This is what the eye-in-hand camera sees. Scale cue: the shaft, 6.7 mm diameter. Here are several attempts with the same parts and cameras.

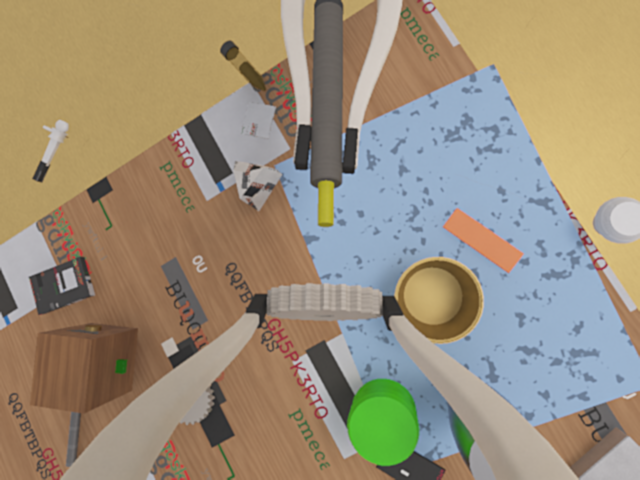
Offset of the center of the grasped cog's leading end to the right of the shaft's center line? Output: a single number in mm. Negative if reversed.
0
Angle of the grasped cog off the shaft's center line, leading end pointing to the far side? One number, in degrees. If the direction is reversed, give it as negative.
0
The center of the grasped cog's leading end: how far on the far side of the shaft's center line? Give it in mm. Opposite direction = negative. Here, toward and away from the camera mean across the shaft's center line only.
0
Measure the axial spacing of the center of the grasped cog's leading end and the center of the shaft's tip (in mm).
28 mm

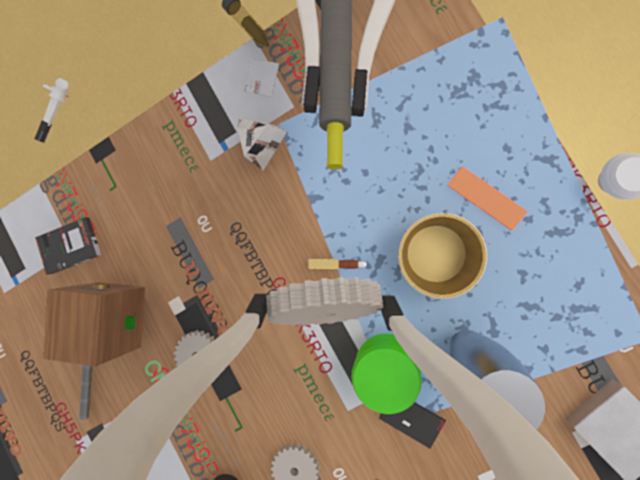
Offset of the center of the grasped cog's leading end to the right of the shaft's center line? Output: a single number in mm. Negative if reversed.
-4
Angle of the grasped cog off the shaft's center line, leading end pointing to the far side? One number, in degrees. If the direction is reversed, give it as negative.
8
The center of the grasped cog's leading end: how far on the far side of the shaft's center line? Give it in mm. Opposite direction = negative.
3
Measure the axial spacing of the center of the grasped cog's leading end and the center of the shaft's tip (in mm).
51 mm

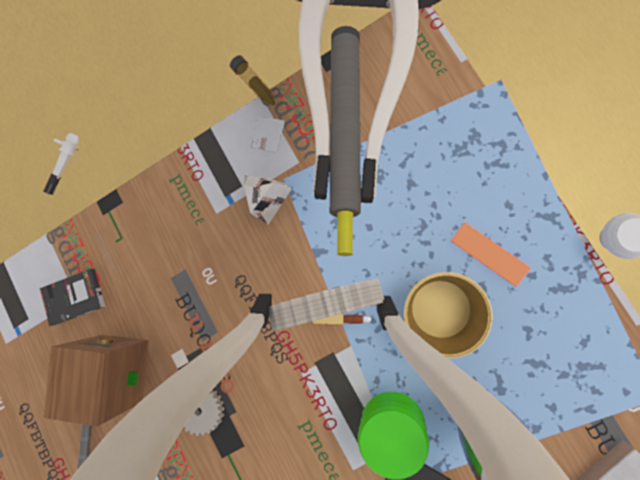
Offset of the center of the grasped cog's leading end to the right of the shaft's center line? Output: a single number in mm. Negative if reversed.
-9
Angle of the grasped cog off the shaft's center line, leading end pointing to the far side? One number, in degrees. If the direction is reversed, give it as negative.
-6
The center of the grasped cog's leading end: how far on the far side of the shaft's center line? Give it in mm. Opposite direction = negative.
-7
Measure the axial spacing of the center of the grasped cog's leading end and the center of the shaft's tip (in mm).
18 mm

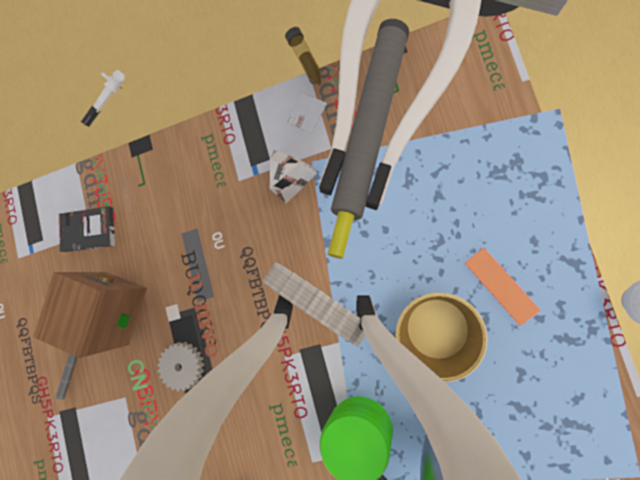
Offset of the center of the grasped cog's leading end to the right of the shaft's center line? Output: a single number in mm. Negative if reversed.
-1
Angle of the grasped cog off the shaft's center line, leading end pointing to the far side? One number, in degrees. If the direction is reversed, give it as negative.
-4
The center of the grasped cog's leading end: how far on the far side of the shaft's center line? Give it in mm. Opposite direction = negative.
-1
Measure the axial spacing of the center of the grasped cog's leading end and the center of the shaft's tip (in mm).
16 mm

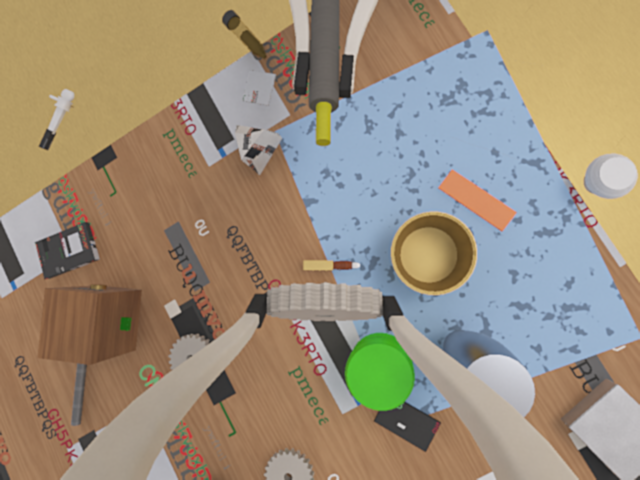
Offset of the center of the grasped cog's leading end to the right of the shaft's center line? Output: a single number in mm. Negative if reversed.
2
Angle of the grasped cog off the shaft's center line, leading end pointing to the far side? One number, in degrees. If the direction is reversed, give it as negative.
0
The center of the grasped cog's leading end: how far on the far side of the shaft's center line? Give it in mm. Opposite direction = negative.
0
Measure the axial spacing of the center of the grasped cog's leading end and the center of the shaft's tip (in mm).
65 mm

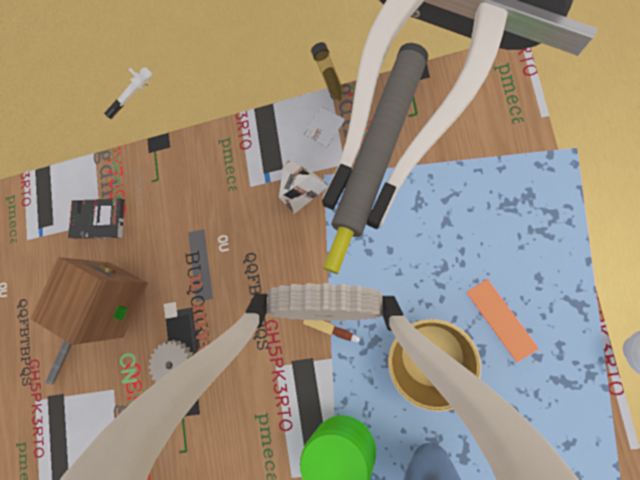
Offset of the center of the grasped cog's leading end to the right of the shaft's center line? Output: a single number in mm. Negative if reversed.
1
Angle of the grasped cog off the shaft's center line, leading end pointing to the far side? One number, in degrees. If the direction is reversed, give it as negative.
1
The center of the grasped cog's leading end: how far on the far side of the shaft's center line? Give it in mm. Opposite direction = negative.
-1
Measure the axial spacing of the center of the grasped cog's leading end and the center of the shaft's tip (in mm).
9 mm

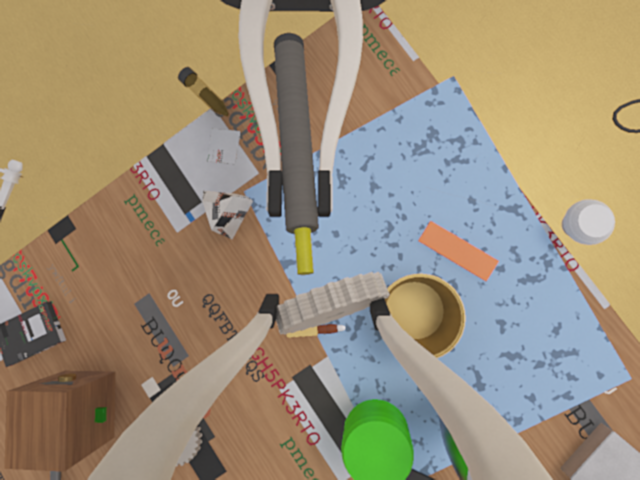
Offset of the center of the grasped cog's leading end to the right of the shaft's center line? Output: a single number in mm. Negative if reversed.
8
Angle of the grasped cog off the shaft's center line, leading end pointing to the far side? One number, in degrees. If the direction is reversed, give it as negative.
1
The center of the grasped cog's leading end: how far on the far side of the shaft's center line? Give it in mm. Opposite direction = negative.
0
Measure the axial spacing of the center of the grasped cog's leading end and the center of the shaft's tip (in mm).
9 mm

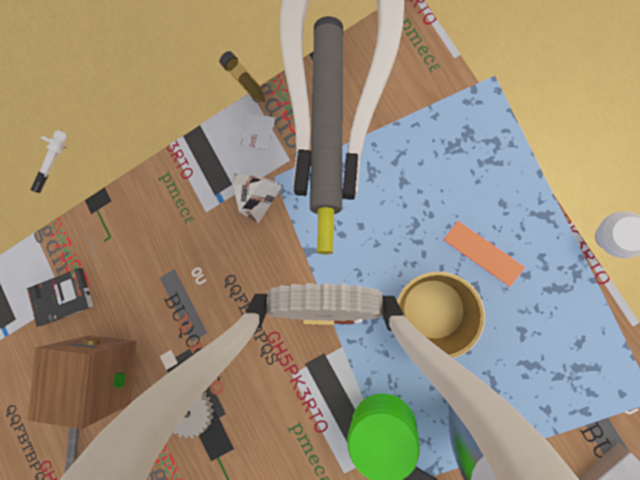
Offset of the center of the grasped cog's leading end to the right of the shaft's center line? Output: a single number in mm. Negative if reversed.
0
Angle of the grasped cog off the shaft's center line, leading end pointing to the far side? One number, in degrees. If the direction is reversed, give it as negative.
0
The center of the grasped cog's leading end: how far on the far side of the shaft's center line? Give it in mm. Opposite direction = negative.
0
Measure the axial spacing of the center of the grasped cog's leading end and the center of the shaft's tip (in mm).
16 mm
